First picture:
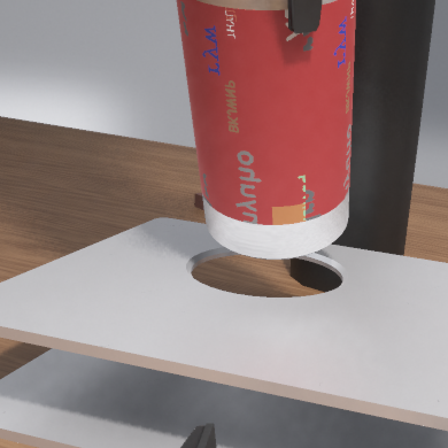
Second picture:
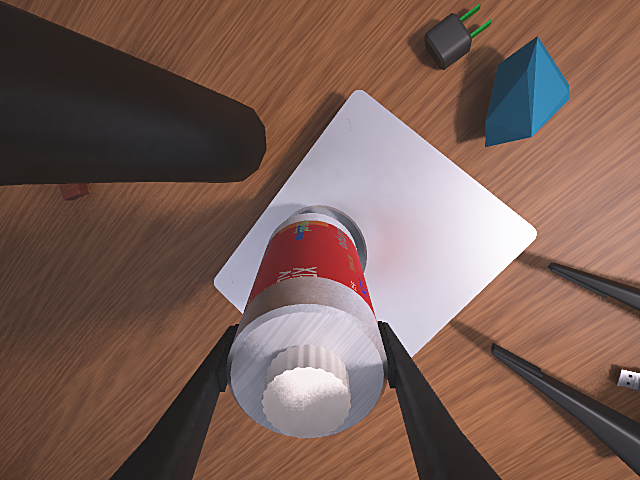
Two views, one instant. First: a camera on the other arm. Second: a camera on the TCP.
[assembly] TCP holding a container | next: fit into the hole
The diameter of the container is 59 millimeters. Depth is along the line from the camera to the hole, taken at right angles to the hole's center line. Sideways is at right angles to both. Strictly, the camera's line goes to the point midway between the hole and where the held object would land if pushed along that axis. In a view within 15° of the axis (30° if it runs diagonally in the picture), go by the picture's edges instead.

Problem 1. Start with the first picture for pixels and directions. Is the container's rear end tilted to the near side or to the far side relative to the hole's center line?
Near side

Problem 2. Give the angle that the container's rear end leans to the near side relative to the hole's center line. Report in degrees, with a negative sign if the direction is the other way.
21

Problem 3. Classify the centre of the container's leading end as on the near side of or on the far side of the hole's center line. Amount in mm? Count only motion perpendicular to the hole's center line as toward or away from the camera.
Near side, 0.8 mm

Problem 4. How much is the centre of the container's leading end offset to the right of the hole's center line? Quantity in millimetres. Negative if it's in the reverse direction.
2.7

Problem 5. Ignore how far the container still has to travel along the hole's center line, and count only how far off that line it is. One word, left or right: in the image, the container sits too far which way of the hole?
right
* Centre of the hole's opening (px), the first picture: [268, 268]
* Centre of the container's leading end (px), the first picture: [277, 218]
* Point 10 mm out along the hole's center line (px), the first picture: [269, 246]
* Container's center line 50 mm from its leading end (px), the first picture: [272, 108]
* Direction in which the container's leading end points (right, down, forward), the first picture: [-0.04, 0.77, 0.64]
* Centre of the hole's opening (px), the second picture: [319, 253]
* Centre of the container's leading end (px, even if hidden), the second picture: [311, 255]
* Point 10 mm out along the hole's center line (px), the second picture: [314, 255]
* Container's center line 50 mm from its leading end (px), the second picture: [310, 290]
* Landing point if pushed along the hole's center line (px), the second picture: [321, 250]
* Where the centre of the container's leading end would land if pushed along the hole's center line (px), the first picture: [274, 269]
